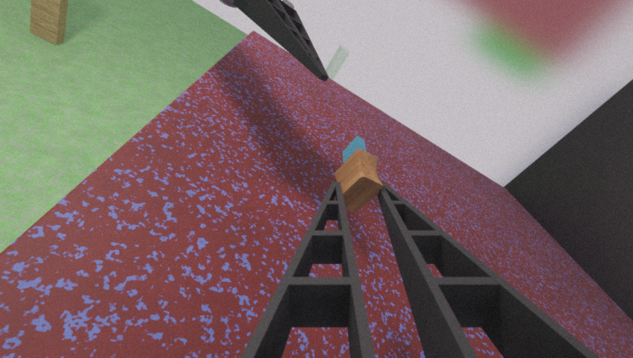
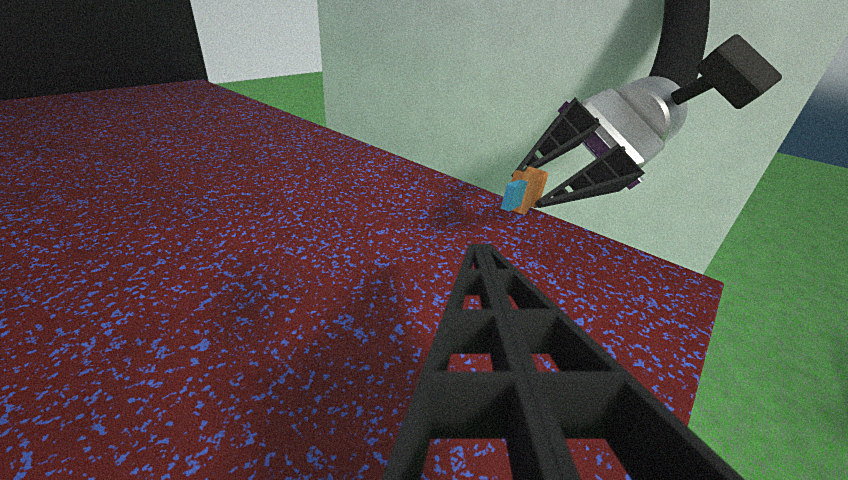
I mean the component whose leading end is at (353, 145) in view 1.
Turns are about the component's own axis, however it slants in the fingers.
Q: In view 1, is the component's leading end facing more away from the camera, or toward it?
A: away
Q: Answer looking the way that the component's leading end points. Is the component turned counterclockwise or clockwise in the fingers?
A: clockwise
